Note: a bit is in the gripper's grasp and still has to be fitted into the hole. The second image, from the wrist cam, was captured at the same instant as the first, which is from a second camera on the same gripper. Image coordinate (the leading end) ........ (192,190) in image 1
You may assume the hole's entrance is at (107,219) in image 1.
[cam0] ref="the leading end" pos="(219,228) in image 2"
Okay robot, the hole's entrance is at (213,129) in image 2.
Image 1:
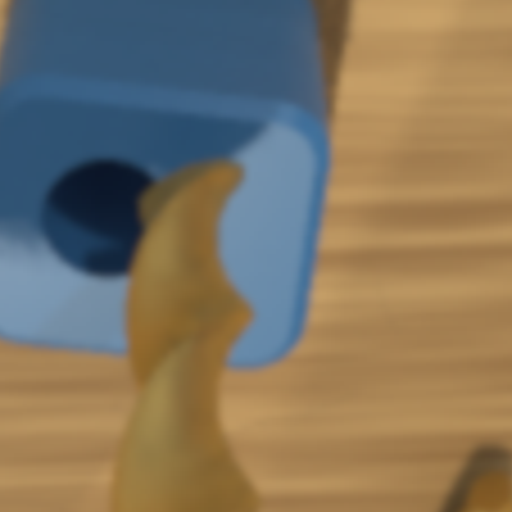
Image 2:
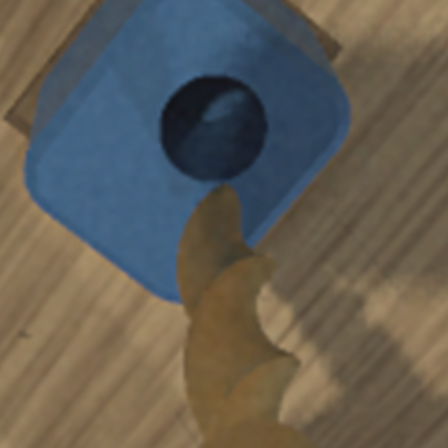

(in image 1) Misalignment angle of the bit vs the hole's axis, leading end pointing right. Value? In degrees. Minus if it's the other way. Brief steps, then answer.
Leading end at (192,190)
30 mm back along its center line: (189,363)
If it were straight, that would be at (188,363)
The difference has a component of 0.8 px right
At about 13.18 px/mm, that's 0.8 / 13.18 = 0.1 mm
Its tail end leans asin(0.1 / 30) = 0° that way
Answer: 0
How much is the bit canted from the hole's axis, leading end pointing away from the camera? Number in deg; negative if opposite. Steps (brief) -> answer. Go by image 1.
Leading end at (192,190)
30 mm back along its center line: (189,363)
If it were straight, that would be at (188,363)
The difference has a component of 0.2 px away from the camera
At about 11.73 px/mm, that's 0.2 / 11.73 = 0.0 mm
Its tail end leans asin(0.0 / 30) = 0° that way
Answer: 0
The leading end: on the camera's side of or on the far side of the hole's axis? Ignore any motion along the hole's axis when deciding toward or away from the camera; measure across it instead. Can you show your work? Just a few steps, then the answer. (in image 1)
Image 1: leading end at (192,190), hole at (107,219)
Image 2: leading end at (219,228), hole at (213,129)
Let g be the gap along the axis, d the offset away from image 1's camera, and s the offset to the right in image 1
s ≈ 7.5 mm
In image 1 it looks -3.2 mm out along the axis: 0.45 g + 0.89 d - 0.04 s = -3.2
In image 2 it looks 10.7 mm out along the axis: 0.25 g - 0.71 d + 0.65 s = 10.7
Solving: g = 5.8 mm, d = -6.2 mm
Answer: Camera's side
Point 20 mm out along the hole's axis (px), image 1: (95,327)
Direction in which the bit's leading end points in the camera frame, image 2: [0.01, -0.46, 0.89]
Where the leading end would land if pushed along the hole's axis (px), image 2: (216,213)
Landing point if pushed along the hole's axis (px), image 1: (193,163)
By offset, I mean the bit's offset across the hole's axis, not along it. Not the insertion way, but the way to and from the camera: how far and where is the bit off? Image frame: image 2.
9.6 mm too far from the camera
